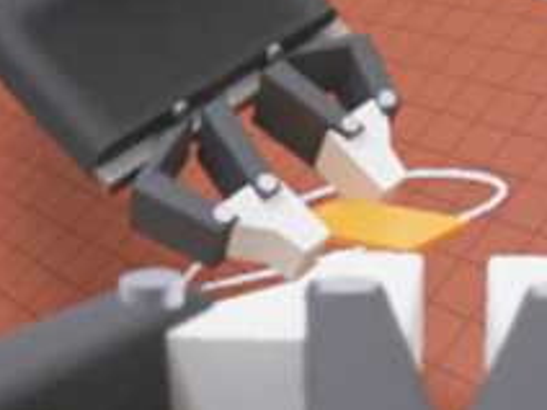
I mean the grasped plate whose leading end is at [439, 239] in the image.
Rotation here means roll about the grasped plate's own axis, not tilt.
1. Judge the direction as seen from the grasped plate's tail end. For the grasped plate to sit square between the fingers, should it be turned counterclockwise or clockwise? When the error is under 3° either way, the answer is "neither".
clockwise
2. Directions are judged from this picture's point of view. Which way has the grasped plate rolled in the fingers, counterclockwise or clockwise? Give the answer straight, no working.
clockwise
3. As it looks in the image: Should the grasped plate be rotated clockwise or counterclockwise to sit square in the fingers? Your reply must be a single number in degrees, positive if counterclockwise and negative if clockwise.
13
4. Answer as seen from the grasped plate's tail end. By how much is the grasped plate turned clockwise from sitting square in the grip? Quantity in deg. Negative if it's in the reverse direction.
-13
